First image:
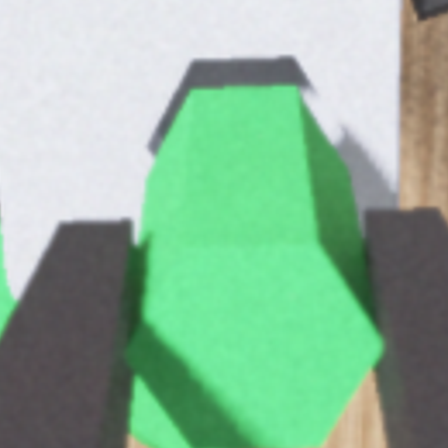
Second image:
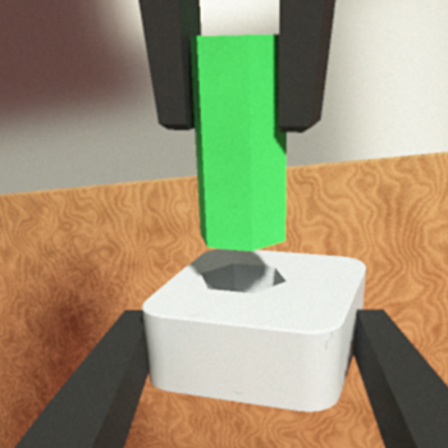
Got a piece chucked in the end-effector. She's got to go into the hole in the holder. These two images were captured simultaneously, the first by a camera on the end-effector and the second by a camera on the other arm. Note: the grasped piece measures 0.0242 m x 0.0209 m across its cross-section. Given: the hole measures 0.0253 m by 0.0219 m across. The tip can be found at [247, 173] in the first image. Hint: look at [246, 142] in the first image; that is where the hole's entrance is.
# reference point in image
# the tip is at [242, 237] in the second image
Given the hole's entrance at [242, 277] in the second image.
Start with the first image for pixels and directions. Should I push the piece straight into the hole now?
Yes. It's lined up and straight, so slide it straight in.
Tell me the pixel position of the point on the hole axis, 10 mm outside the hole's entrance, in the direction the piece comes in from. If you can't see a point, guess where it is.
[247, 169]
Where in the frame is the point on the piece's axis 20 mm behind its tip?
[249, 235]
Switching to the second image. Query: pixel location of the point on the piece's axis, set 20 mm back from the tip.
[240, 161]
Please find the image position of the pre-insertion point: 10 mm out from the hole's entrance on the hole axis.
[242, 242]
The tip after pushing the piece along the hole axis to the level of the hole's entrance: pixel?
[242, 277]
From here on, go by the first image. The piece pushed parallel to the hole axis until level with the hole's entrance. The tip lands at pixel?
[246, 142]
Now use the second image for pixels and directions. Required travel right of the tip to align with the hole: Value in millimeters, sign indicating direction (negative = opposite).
0
